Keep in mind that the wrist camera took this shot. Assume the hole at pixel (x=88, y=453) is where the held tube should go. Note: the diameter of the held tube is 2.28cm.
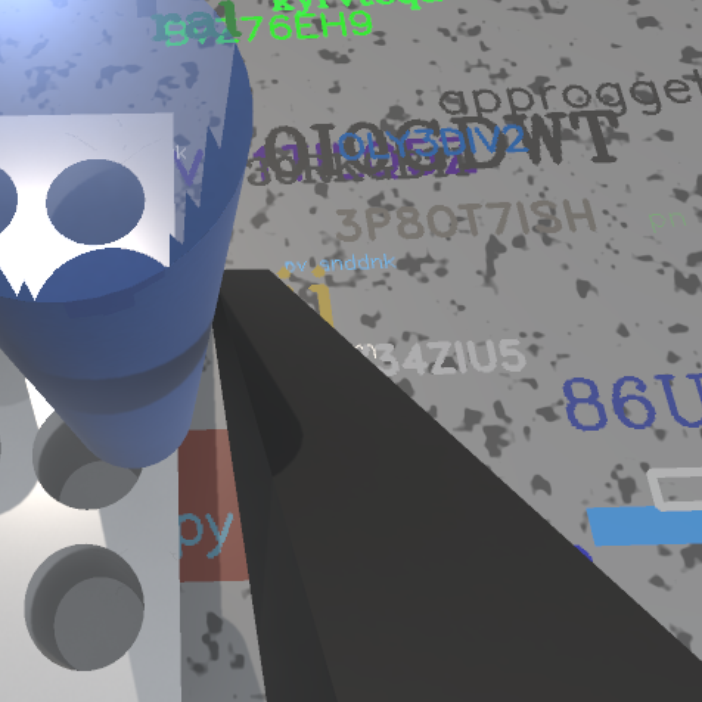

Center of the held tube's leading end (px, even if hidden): (132, 408)
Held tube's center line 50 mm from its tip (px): (119, 356)
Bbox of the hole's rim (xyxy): [32, 399, 144, 509]
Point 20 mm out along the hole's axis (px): (80, 426)
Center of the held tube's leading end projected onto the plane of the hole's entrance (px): (134, 432)
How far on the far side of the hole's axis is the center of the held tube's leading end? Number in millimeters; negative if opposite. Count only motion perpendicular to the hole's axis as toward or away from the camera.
2.5
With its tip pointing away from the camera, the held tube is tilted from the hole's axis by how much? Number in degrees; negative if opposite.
9
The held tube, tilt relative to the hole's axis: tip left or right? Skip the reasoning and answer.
Right
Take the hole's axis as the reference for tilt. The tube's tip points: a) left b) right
b
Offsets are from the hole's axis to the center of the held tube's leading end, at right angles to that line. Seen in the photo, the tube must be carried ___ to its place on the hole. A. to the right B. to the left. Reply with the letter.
B
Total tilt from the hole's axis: 9°
